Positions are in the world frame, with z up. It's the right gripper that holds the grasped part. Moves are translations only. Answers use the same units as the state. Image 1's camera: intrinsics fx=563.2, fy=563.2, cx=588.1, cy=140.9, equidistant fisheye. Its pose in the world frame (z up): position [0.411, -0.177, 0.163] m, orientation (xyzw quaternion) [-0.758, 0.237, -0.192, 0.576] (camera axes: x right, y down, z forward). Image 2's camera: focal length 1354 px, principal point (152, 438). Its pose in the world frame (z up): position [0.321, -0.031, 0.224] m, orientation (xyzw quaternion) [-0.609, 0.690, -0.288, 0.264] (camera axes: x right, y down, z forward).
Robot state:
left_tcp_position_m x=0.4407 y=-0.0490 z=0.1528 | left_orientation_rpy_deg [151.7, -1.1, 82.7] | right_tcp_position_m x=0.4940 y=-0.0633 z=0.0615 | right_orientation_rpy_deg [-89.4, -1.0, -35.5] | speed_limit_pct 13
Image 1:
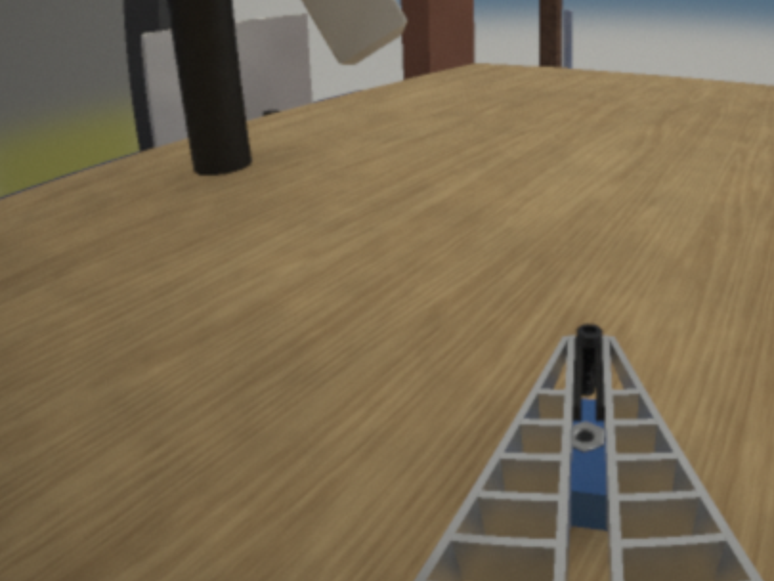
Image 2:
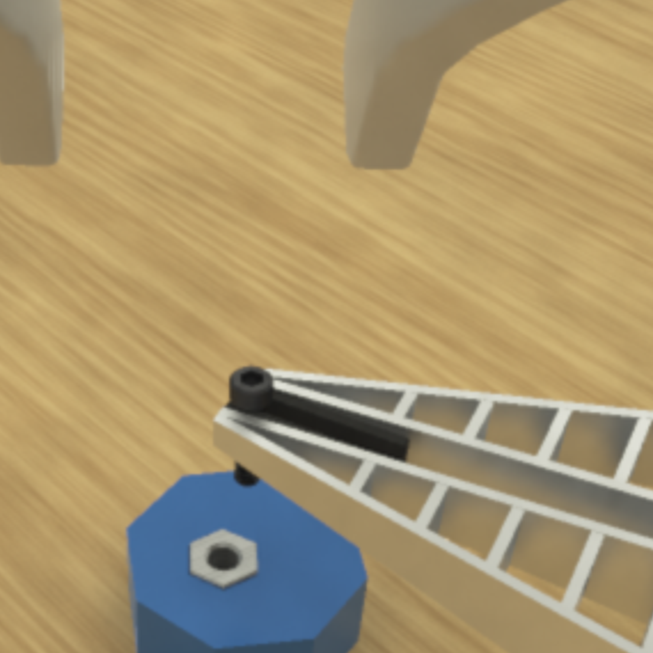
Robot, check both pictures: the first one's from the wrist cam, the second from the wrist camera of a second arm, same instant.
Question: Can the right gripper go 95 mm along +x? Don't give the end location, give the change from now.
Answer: x=0.0950 y=0.0000 z=0.0000

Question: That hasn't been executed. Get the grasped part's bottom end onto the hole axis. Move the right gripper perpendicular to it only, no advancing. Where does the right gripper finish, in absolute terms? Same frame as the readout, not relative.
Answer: x=0.4962 y=-0.0598 z=0.0615
